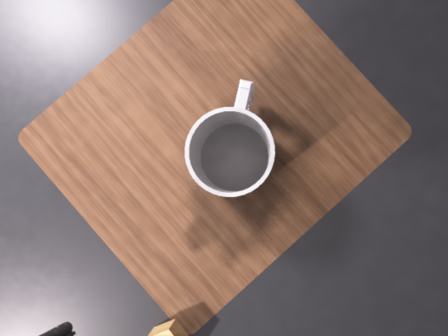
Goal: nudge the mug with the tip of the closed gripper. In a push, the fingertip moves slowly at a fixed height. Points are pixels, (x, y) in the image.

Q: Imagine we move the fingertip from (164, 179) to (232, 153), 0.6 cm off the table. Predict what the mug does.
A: It slides along with almost no turn.

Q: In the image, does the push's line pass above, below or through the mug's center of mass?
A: Through it

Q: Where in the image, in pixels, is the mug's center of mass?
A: (234, 149)

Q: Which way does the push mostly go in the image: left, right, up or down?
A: right
